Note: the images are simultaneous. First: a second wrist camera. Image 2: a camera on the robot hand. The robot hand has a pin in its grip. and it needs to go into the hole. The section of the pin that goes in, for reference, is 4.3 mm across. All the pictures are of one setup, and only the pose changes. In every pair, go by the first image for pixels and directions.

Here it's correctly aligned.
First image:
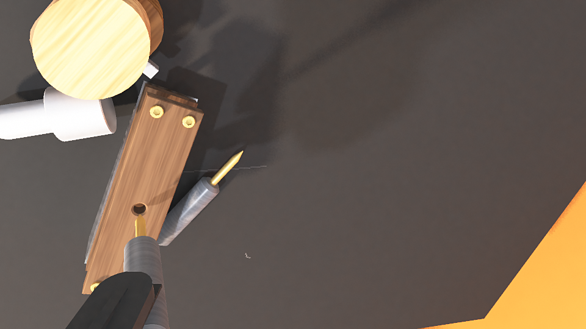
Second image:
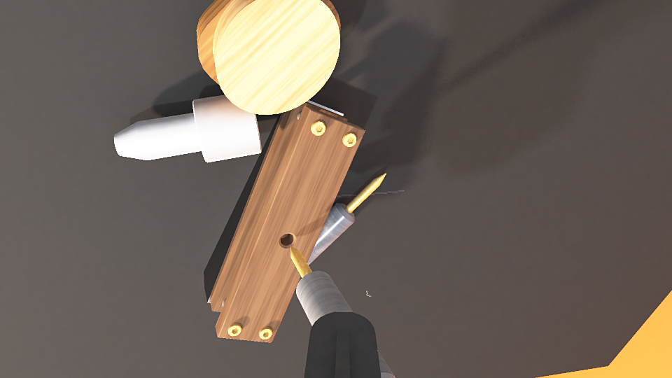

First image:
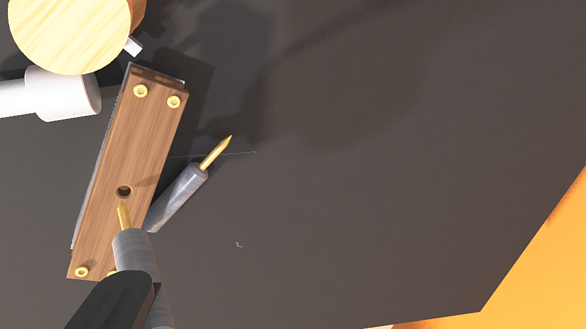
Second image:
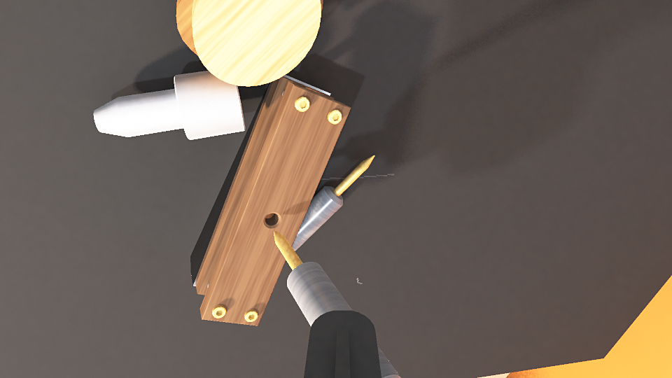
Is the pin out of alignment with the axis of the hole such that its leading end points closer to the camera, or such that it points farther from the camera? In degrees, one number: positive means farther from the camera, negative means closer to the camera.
-7

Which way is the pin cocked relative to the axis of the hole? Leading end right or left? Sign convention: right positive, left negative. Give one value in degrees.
-8

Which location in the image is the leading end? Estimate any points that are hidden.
x=120, y=201

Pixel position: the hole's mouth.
x=124, y=191

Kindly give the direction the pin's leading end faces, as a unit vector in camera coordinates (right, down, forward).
[-0.46, -0.48, 0.75]

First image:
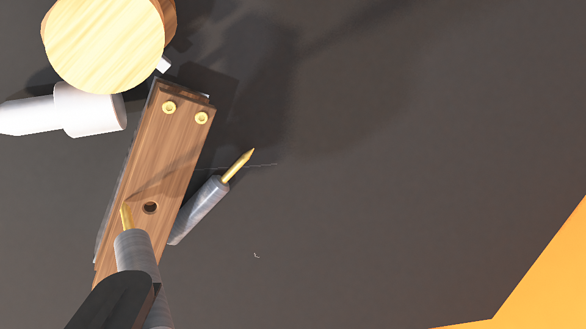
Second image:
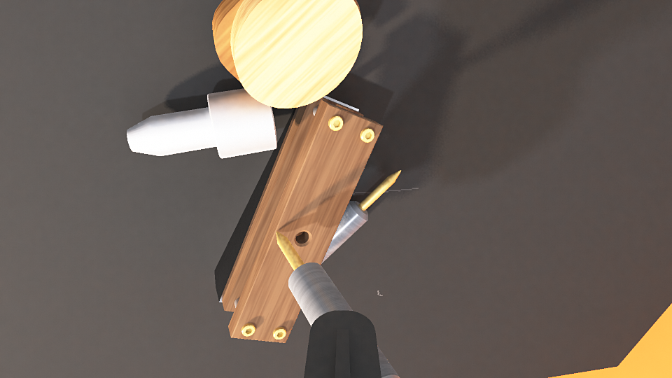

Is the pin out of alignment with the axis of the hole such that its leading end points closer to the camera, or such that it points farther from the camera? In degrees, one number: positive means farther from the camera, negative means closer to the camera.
-7

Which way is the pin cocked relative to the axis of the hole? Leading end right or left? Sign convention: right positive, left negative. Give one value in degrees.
-6

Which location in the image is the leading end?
x=123, y=201

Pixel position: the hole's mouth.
x=150, y=207

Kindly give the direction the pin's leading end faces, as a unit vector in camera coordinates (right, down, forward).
[-0.45, -0.47, 0.76]

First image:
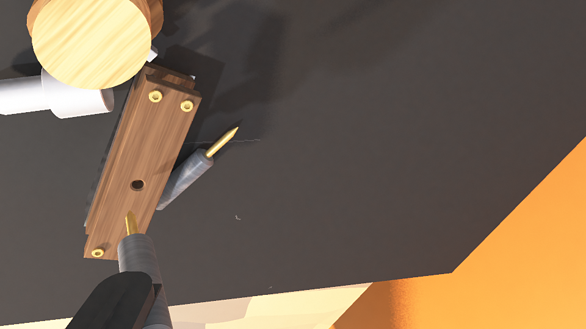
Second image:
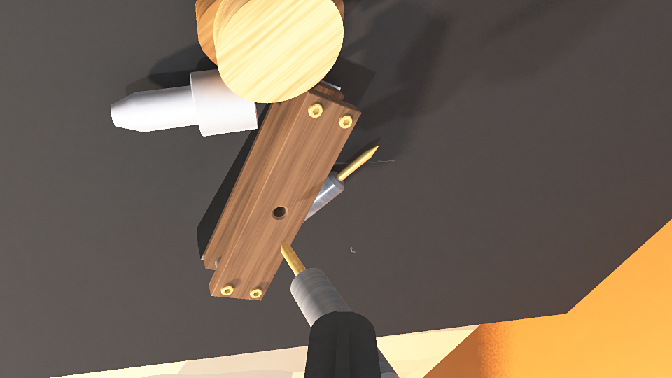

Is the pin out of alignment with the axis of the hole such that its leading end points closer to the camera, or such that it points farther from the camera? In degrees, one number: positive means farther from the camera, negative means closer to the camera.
8

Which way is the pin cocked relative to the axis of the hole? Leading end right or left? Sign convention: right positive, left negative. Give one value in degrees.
-3

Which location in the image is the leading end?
x=129, y=210

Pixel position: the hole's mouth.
x=138, y=185

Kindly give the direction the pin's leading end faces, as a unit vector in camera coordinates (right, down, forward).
[-0.42, -0.41, 0.81]

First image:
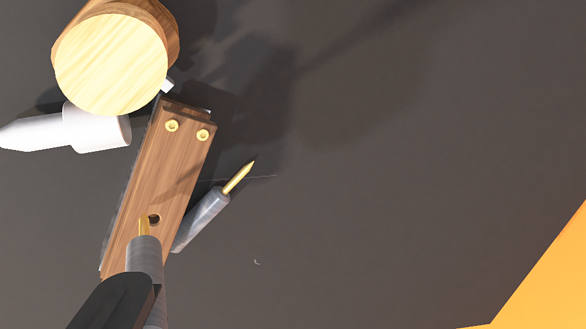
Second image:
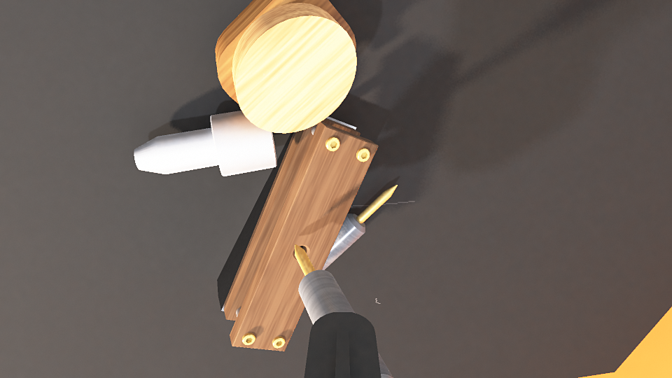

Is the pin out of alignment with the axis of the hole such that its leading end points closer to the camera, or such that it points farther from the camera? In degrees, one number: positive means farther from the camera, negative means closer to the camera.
0

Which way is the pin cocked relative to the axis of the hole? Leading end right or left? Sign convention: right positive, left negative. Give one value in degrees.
1

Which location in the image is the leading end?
x=144, y=213

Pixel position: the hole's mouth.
x=153, y=219

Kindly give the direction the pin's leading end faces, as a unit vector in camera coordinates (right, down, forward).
[-0.33, -0.39, 0.86]
